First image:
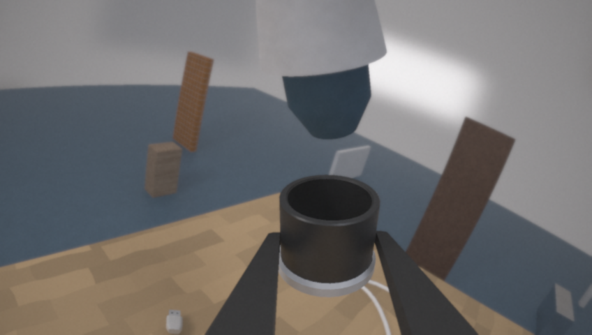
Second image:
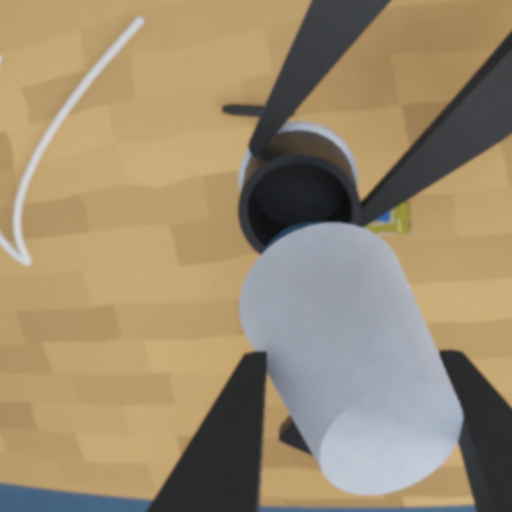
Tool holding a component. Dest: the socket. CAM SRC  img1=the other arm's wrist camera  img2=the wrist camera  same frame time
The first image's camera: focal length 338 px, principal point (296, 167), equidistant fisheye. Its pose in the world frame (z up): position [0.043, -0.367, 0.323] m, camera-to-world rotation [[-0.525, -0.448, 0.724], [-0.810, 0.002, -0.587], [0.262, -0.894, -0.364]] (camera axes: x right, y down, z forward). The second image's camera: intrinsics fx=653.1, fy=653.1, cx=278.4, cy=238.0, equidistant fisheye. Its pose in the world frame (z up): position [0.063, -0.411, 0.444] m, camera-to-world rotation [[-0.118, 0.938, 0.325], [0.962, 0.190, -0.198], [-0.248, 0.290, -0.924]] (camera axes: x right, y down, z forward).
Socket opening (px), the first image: (329, 196)
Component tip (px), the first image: (333, 128)
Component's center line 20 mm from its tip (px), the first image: (324, 65)
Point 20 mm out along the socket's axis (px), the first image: (332, 139)
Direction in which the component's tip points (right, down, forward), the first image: [0.17, 0.84, 0.52]
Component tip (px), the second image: (299, 252)
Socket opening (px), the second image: (299, 213)
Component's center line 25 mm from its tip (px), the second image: (326, 306)
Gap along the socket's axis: 23.7 mm
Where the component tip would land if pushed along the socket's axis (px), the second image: (298, 213)
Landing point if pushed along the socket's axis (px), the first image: (330, 195)

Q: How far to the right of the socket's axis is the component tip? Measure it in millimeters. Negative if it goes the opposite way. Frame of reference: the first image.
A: +0.1

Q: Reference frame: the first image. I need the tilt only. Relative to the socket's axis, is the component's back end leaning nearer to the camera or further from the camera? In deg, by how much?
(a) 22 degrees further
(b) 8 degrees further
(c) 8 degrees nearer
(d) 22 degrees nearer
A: c

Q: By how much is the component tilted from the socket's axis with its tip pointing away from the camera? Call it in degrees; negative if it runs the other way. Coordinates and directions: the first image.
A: +8

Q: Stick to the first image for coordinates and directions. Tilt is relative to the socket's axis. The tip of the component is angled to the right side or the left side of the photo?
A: It is angled to the right side.

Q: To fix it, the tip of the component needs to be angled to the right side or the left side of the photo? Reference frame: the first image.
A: It needs to be angled to the left side.
